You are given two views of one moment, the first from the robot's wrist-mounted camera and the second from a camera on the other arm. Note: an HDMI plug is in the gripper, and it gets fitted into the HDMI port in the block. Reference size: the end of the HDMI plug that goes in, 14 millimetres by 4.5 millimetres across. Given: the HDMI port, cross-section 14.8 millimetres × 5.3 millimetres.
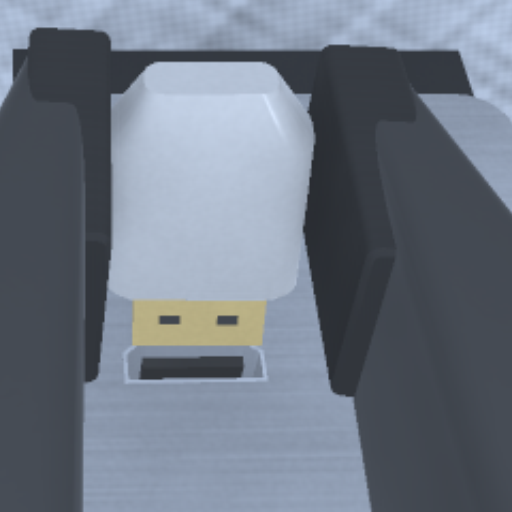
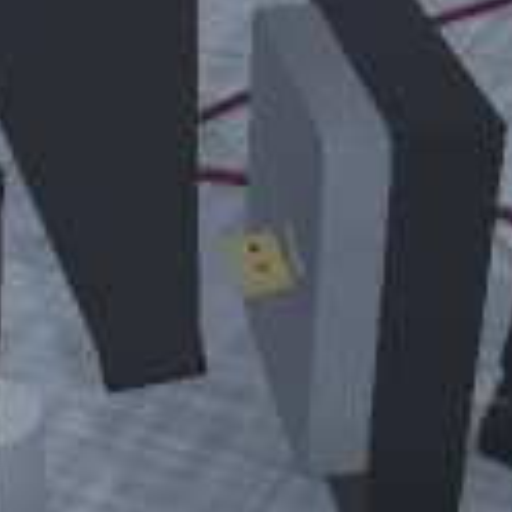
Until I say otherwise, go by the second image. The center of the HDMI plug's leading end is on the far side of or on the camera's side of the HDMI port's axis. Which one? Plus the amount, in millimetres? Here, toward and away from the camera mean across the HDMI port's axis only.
1.3 mm to the far side
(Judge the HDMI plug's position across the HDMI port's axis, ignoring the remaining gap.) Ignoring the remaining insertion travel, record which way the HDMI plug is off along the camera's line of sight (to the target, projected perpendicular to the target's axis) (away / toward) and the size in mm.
Away, 1.3 mm
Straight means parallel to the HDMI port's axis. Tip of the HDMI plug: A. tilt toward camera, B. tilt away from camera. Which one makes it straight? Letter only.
B
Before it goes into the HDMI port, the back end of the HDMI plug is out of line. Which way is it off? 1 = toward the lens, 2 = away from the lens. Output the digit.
2
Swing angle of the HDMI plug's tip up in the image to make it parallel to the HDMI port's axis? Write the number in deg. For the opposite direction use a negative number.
-10
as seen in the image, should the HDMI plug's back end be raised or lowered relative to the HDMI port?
it should be raised.
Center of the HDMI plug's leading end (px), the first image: (195, 332)
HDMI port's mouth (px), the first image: (193, 358)
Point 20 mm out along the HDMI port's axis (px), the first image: (216, 248)
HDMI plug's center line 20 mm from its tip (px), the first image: (204, 195)
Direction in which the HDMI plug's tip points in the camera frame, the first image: [0.01, 0.77, 0.63]
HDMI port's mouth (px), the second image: (294, 251)
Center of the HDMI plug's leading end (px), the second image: (283, 261)
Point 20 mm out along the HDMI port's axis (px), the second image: (182, 259)
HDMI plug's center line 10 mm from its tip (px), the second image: (228, 275)
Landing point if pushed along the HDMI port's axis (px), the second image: (294, 260)
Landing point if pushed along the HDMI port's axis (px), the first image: (193, 341)
